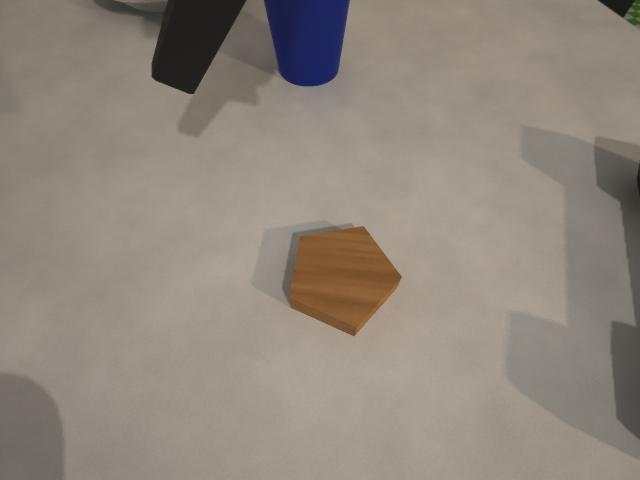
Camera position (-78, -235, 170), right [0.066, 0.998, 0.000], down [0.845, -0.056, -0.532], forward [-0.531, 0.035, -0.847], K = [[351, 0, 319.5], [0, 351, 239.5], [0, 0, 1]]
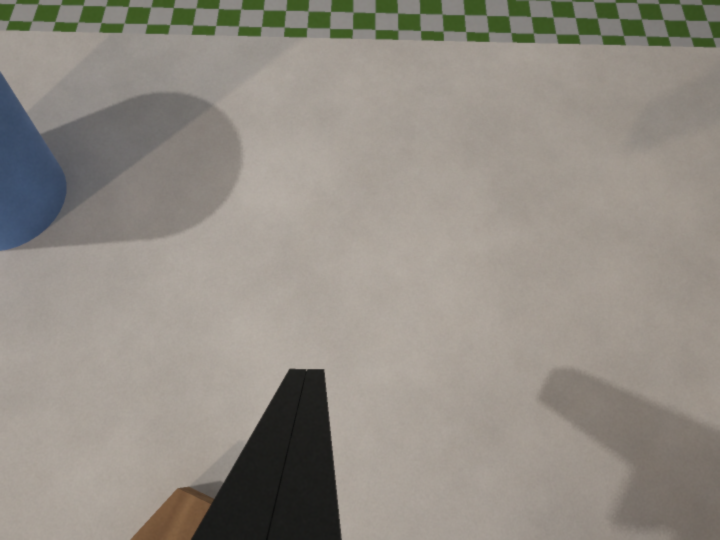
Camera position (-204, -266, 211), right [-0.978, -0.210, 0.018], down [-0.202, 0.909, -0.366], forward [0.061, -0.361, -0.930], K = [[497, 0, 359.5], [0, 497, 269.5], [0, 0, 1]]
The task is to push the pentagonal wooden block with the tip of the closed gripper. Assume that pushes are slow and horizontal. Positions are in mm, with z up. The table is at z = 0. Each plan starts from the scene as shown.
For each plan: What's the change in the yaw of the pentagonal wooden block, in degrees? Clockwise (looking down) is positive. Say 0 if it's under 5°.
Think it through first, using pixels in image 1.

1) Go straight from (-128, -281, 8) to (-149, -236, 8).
Center of mass: (341, 276)
Path: (214, 341) to (310, 292)
The line of the push goes through the center of mass.
That leaves almost no lever to turn it.
Answer: 0

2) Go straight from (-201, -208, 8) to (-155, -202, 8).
Center of mass: (341, 276)
Path: (353, 205) to (375, 277)
Looking along the push, its line passes 17 mm left of the center of mass.
Pushing on the left turns it clockwise.
Answer: 37

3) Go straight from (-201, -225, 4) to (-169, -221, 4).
Center of mass: (341, 276)
Path: (323, 211) to (335, 259)
The line of the push goes through the center of mass.
That leaves almost no lever to turn it.
Answer: 0

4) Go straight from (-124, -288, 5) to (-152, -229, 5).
Center of mass: (341, 276)
Path: (198, 352) to (322, 288)
Looking along the push, its line passes 1 mm right of the center of mass.
That leaves almost no lever to turn it.
Answer: 0

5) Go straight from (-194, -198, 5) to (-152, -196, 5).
Center of mass: (341, 276)
Path: (370, 217) to (387, 284)
Looking along the push, its line passes 23 mm left of the center of mass.
Pushing on the left turns it clockwise.
Answer: 17

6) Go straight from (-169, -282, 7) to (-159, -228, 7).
Center of mass: (341, 276)
Path: (219, 263) to (323, 274)
The line of the push goes through the center of mass.
That leaves almost no lever to turn it.
Answer: 0
